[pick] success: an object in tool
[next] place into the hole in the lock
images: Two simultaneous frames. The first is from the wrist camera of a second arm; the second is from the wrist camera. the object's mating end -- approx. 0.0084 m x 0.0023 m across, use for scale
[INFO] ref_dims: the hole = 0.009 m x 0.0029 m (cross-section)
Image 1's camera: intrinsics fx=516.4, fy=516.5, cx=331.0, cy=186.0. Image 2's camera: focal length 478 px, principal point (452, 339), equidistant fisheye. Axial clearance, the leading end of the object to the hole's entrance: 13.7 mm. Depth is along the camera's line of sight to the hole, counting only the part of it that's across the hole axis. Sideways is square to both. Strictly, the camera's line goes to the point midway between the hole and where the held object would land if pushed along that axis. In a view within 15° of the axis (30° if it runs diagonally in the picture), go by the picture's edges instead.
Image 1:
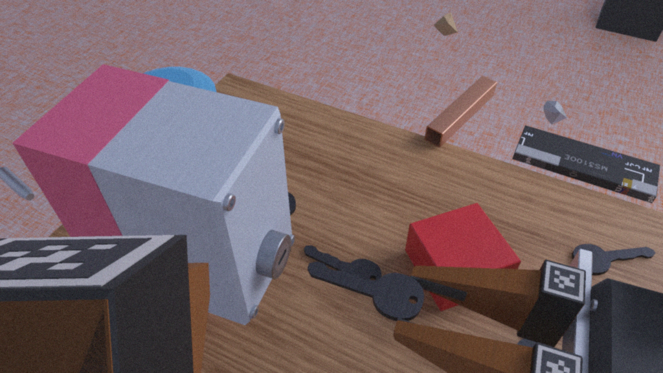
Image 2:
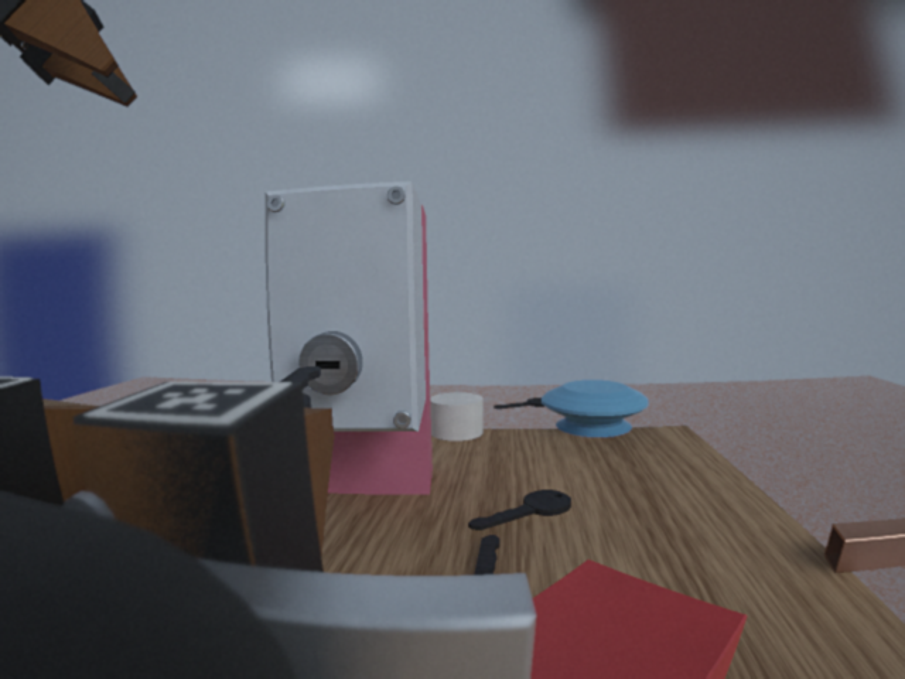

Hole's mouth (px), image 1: (282, 257)
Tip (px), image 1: (308, 266)
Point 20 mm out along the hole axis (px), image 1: (322, 269)
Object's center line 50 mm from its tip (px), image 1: (413, 302)
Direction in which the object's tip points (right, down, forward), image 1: [-0.94, -0.28, 0.20]
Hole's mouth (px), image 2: (327, 364)
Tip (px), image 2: (313, 369)
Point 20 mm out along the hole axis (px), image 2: (311, 375)
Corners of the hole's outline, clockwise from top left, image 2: (315, 360), (340, 360), (340, 368), (315, 369)
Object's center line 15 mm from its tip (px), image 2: (299, 381)
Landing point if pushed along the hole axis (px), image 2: (324, 362)
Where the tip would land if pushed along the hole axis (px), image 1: (281, 257)
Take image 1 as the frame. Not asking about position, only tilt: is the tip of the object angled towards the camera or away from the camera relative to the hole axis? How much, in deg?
Towards, 2°
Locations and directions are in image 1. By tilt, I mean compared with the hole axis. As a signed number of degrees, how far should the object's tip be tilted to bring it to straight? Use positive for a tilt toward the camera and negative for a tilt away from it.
-2°
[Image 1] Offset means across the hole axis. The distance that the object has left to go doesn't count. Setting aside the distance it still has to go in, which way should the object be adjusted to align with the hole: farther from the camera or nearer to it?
Farther
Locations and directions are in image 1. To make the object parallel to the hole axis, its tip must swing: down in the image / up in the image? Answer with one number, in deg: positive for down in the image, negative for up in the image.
1
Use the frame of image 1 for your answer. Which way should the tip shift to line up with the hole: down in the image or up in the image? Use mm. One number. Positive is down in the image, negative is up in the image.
-0.6
